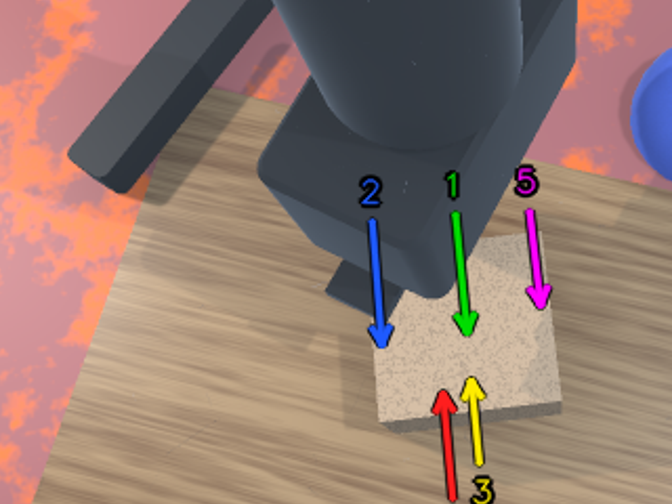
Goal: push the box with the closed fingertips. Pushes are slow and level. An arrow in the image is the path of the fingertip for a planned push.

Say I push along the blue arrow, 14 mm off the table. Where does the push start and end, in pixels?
From [372, 221] to [381, 344]

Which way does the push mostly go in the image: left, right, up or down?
down

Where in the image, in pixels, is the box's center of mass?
[466, 335]

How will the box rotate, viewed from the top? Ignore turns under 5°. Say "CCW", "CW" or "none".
CCW
